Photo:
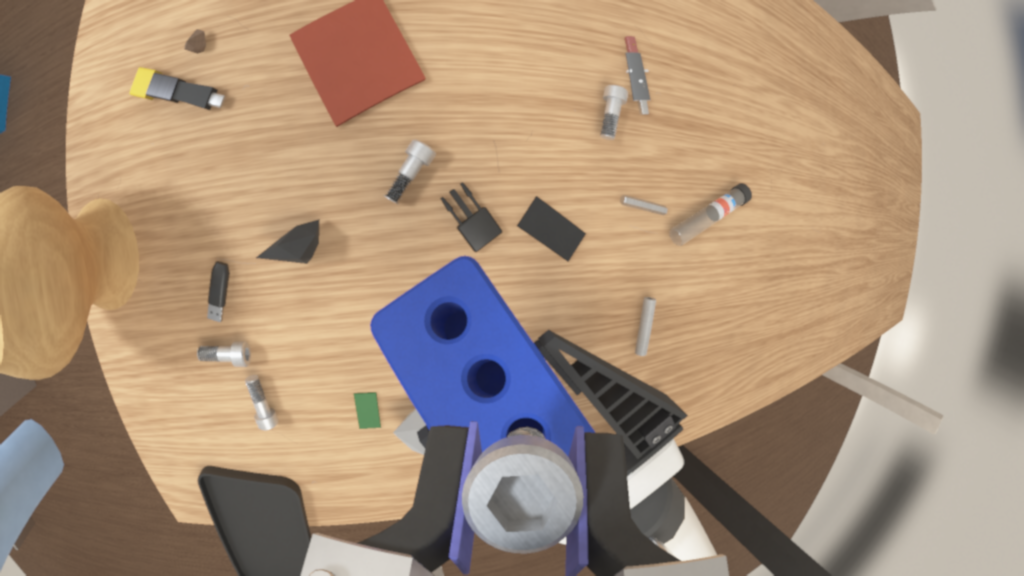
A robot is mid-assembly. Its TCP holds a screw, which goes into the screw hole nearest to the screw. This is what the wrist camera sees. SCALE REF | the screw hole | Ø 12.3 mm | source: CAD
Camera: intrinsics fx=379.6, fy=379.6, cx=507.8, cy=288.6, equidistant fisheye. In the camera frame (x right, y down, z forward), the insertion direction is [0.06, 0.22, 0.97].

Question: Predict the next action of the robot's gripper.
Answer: It's lined up and straight, so slide it straight in.
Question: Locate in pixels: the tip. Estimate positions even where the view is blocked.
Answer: [525, 449]
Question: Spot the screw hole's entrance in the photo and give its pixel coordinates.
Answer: [525, 437]
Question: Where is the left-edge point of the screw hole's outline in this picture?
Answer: [505, 437]
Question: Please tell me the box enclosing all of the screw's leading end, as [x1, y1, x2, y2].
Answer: [503, 427, 547, 470]
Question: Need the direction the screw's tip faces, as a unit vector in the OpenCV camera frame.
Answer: [0.06, 0.21, 0.98]
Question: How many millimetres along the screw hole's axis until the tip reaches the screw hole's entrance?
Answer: Can't tell exactly from nearly end-on: about 14 to 27 mm. A side view would settle it.
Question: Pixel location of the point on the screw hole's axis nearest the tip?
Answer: [525, 449]
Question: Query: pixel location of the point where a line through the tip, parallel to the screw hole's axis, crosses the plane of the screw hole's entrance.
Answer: [526, 437]
